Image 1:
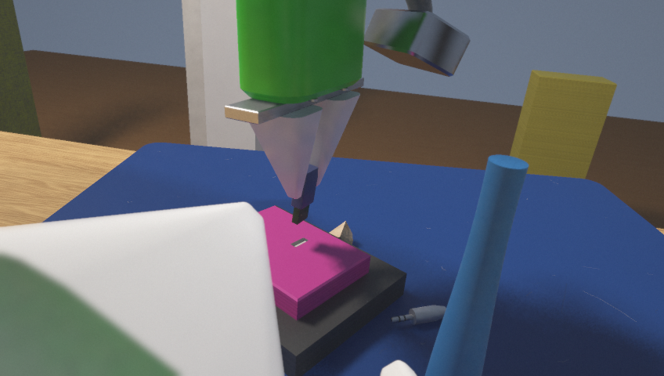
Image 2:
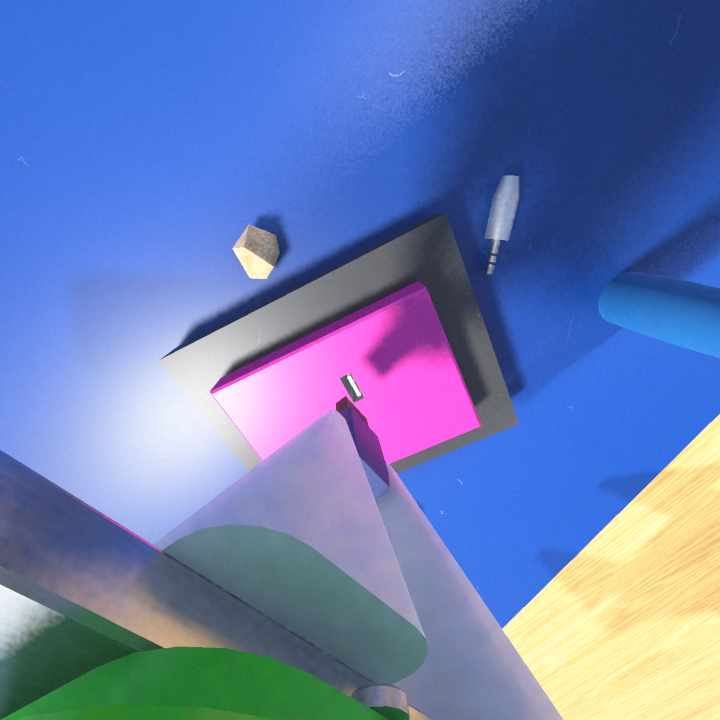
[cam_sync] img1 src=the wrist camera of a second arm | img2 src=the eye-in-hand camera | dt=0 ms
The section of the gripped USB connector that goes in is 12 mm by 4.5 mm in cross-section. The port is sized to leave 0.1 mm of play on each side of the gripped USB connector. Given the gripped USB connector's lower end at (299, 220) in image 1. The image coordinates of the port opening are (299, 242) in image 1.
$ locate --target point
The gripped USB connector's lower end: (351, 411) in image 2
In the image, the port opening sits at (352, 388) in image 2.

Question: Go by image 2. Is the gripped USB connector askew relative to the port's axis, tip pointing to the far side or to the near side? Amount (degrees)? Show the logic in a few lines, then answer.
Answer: Tip at (351, 411)
20 mm back along its center line: (356, 443)
If it were straight, that would be at (352, 448)
The difference has a component of 4.7 px to the near side
At about 2.85 px/mm, that's 4.7 / 2.85 = 1.6 mm
Its back end leans asin(1.6 / 20) = 5° that way, so its tip points to the far side
Final answer: far side, 5 deg
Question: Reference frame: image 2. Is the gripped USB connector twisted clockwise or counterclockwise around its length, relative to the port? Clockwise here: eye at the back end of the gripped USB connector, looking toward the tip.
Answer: counterclockwise
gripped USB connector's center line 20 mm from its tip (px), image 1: (304, 192)
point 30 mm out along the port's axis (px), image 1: (301, 200)
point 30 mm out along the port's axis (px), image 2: (354, 434)
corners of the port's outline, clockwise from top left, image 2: (339, 378), (350, 372), (364, 398), (353, 402)
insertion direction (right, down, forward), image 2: [-0.04, -0.39, 0.92]
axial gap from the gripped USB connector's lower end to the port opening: 16.1 mm
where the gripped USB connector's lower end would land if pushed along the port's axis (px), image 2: (350, 389)
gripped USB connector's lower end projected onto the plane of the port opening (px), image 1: (298, 241)
